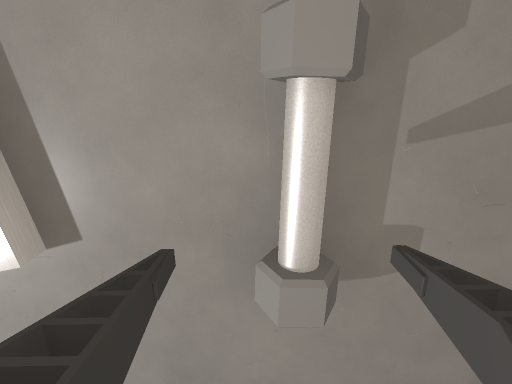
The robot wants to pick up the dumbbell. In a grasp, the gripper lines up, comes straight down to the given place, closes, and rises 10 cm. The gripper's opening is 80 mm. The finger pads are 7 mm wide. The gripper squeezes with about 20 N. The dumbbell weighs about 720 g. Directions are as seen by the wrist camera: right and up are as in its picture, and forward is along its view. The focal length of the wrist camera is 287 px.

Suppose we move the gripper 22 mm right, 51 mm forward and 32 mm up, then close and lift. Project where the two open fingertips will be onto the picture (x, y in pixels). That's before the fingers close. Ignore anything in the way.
(241, 177) and (387, 175)

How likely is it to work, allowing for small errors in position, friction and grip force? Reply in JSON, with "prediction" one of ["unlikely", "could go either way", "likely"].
{"prediction": "likely"}

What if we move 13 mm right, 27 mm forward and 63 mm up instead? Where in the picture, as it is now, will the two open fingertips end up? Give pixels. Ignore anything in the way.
(220, 107) and (392, 104)

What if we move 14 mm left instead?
(138, 257) and (354, 253)

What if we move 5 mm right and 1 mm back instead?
(188, 257) and (406, 254)

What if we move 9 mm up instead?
(175, 231) and (390, 228)

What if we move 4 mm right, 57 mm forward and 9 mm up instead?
(211, 217) and (351, 215)

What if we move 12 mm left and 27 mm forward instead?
(165, 244) and (337, 241)
